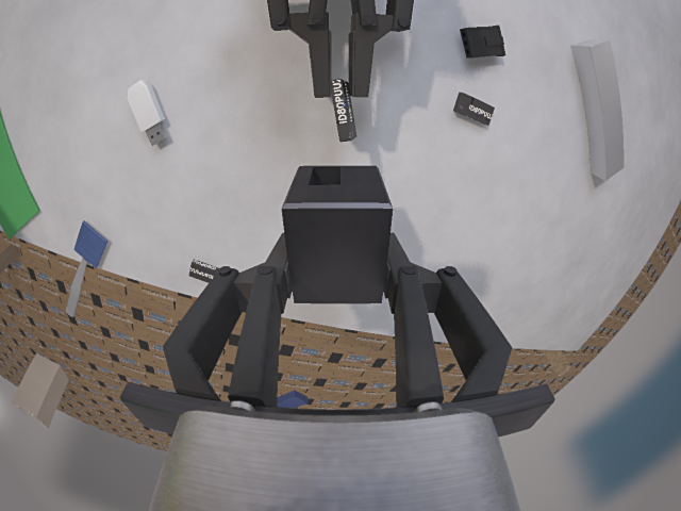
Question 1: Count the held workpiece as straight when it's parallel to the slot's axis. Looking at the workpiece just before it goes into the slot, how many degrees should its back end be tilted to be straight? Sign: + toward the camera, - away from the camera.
+8°

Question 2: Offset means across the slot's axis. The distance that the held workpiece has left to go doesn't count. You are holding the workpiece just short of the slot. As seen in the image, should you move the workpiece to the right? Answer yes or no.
No

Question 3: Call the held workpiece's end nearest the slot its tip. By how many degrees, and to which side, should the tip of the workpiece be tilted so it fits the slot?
9° to the left

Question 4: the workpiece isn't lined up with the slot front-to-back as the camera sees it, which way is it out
back, away from the camera

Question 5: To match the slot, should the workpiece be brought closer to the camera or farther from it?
Closer
